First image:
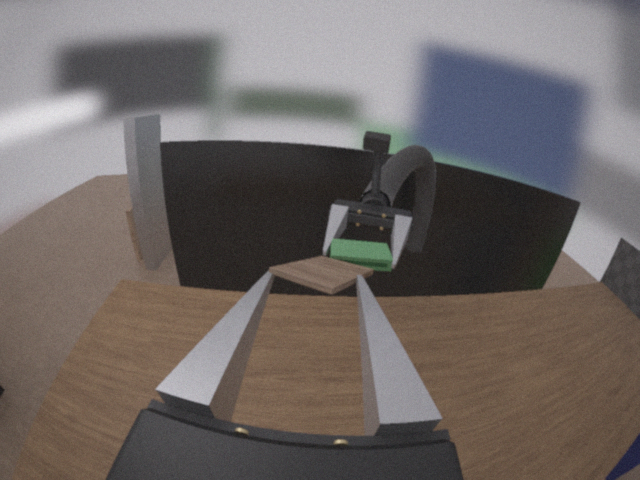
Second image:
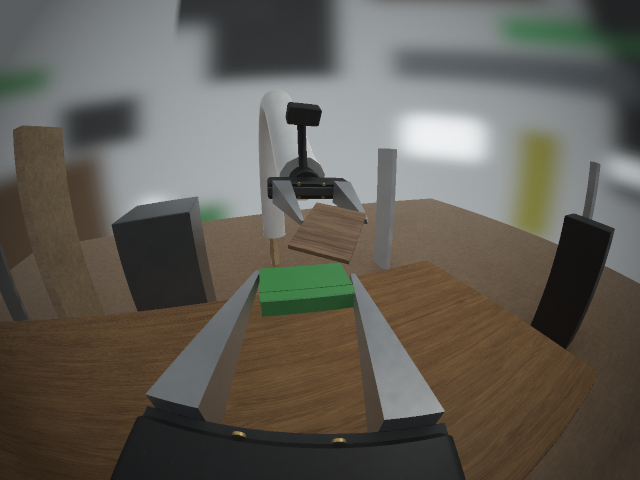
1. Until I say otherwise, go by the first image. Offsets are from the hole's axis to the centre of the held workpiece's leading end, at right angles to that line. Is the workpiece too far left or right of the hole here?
left
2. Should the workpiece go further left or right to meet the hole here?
right
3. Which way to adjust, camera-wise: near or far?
Far.
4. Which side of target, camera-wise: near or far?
Near.
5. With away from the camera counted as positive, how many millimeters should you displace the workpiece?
9.6 mm
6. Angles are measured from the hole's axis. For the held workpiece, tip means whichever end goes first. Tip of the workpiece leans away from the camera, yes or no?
Yes
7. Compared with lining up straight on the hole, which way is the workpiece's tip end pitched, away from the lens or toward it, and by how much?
Away from the lens, 23°
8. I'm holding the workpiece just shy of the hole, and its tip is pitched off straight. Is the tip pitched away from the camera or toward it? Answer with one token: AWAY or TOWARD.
AWAY
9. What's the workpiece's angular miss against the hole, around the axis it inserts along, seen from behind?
2 degrees counterclockwise
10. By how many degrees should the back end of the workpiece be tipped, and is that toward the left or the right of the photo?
25°, toward the right.
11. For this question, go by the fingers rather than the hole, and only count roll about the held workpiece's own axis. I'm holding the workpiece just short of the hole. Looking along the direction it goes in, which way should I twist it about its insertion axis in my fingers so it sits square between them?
Counterclockwise
